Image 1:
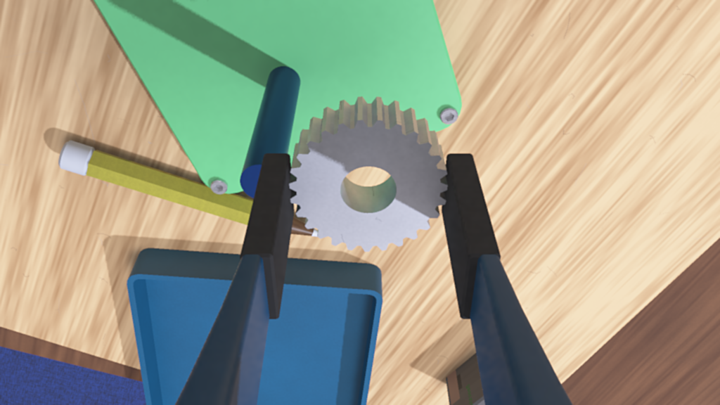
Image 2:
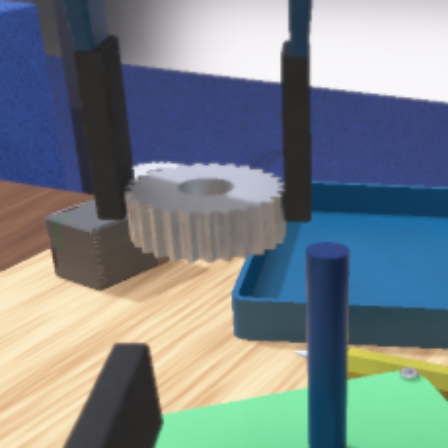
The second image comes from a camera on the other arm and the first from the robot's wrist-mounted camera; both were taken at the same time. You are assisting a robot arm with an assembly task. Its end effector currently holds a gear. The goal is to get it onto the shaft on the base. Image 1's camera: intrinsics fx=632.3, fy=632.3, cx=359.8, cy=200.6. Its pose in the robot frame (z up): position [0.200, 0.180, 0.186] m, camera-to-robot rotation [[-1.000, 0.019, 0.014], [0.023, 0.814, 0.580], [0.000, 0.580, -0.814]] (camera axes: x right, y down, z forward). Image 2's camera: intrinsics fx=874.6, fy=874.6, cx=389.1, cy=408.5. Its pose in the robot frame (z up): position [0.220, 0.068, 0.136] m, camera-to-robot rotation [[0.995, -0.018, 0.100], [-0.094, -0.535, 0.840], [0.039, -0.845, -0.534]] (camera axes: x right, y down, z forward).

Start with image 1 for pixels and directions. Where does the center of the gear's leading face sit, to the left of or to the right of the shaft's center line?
Right

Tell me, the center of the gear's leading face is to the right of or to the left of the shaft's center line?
Right

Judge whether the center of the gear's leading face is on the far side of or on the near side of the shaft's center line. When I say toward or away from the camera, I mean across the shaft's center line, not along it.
Near side

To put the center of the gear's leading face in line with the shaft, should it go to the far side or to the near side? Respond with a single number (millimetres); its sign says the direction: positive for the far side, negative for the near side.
14

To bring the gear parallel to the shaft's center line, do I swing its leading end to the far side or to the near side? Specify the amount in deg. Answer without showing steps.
0°

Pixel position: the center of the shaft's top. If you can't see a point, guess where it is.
(261, 182)

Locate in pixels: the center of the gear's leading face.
(367, 164)

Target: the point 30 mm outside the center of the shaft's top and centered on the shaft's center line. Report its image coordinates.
(242, 262)

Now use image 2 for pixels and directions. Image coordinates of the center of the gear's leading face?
(209, 232)

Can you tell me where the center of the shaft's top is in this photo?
(327, 250)

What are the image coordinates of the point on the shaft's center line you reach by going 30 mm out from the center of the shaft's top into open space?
(327, 122)

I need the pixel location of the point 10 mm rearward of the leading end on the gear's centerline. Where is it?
(206, 189)

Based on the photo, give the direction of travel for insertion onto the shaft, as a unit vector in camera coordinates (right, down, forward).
[-0.04, 0.84, 0.53]

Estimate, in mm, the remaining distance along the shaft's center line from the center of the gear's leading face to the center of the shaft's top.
8 mm

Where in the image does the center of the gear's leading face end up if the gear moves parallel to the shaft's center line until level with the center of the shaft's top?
(212, 266)

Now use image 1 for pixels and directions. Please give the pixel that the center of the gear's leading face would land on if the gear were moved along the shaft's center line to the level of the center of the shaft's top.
(367, 146)
